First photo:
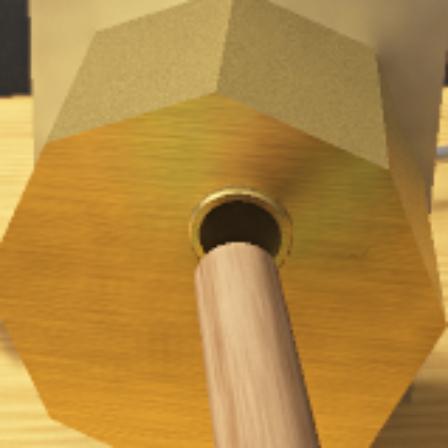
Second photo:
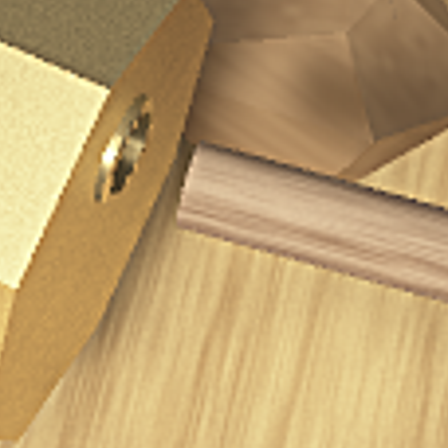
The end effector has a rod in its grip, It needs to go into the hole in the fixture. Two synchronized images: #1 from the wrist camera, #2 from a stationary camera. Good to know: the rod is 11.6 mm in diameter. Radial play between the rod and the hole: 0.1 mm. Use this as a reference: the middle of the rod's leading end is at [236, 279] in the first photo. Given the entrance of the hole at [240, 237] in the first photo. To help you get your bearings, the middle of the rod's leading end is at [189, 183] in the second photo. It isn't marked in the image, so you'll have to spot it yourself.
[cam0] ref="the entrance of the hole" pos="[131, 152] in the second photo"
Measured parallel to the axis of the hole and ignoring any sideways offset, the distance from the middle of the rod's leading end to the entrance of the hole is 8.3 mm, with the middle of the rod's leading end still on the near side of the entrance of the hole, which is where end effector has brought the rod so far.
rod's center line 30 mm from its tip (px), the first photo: [264, 430]
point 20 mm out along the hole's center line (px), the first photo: [230, 321]
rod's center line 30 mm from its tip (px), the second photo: [417, 247]
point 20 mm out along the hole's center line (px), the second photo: [273, 216]
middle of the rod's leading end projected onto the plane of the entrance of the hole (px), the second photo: [131, 157]
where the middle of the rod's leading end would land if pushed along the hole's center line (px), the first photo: [240, 246]
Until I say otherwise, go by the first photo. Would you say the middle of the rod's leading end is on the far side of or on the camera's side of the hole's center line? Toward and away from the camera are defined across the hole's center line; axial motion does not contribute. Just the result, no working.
far side
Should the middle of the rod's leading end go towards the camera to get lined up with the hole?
yes
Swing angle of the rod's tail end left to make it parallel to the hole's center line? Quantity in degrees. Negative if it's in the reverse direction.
9
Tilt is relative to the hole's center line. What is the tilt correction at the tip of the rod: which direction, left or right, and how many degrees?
Right, 9°
